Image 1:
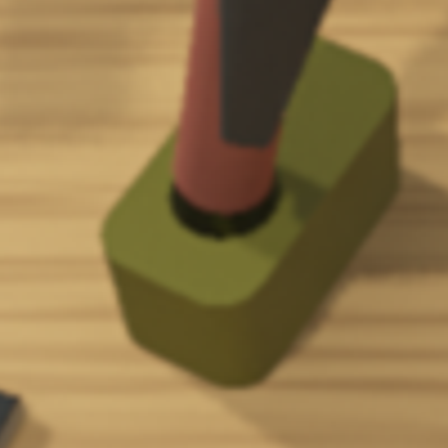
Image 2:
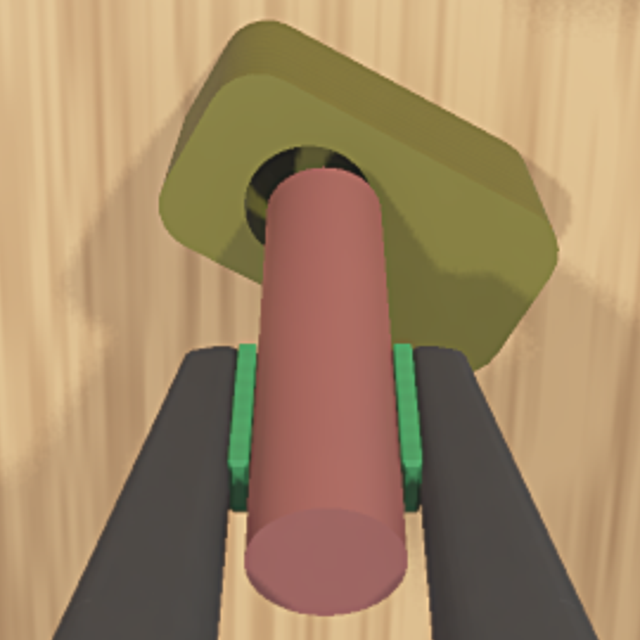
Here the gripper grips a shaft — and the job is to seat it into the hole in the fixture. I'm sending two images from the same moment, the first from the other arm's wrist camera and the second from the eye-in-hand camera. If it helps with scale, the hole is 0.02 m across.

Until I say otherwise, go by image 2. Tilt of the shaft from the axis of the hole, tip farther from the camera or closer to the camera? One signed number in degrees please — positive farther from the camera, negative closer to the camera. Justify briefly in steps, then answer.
If it were straight, the shaft would be seen about 26° from end-on
It's seen about 38° from end-on
Its tail end leans 38 - 26 = 12° farther from the camera, so its tip points closer to the camera
=> -12
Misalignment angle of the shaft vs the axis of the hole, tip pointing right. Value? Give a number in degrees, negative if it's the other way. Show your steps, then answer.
Tip at (324,214)
50 mm back along its center line: (325,494)
If it were straight, that would be at (323,421)
The difference has a component of 3.6 px right
At about 9.02 px/mm, that's 3.6 / 9.02 = 0.4 mm
Its tail end leans asin(0.4 / 50) = 0° that way
=> 0
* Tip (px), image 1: (222,171)
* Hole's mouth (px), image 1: (225,194)
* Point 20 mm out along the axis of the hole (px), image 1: (212,122)
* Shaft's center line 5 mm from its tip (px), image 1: (225,154)
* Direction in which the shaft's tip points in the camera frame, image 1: [-0.15, 0.52, 0.84]
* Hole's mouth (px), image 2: (308,205)
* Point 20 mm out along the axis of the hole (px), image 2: (306,270)
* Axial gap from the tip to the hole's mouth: 3.5 mm
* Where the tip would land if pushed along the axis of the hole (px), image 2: (324,204)
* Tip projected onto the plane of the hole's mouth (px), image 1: (224,183)
